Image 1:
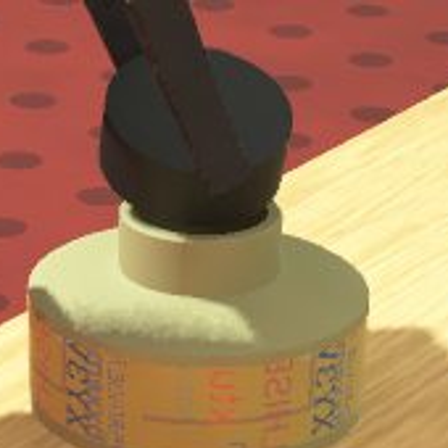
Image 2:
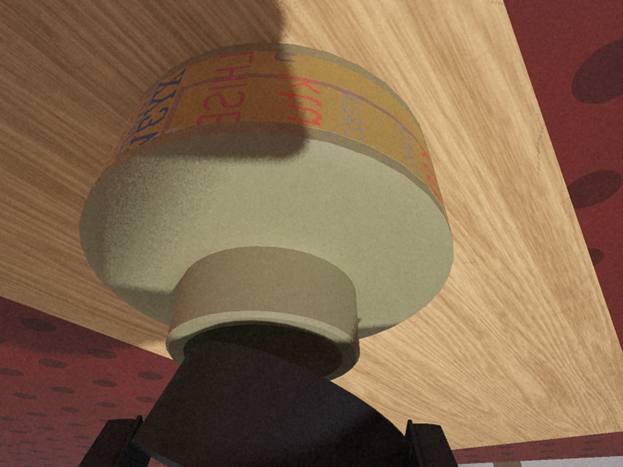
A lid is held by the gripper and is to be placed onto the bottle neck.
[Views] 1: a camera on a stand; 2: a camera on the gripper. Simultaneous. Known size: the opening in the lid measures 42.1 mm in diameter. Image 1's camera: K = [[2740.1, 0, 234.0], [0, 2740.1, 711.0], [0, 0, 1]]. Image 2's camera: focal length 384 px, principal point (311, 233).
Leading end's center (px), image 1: (190, 163)
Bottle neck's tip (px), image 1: (201, 209)
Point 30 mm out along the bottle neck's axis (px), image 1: (204, 91)
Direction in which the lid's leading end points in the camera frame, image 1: [-0.14, 0.60, 0.79]
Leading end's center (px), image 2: (294, 407)
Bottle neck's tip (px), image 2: (264, 359)
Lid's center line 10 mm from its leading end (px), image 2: (271, 462)
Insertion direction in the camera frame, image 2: [0.01, -0.78, 0.63]
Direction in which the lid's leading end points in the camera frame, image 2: [0.39, -0.70, 0.60]
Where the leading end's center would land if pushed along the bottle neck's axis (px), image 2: (296, 358)
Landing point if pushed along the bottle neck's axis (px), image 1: (189, 200)
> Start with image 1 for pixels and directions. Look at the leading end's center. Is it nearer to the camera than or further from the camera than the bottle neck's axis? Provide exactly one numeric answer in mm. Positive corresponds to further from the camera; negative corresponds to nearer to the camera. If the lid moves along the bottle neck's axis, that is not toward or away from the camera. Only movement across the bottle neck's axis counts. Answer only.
6.2
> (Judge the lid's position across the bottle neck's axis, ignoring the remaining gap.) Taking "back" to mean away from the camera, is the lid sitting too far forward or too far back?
too far back
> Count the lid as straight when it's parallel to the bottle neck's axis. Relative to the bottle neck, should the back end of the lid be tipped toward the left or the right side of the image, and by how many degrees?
Toward the left side, 6 degrees
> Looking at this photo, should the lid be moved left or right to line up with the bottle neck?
It should be moved right.
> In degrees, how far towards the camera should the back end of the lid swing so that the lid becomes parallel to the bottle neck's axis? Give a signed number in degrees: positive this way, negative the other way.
-21
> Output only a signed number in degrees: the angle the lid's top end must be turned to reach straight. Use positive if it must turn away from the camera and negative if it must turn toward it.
21
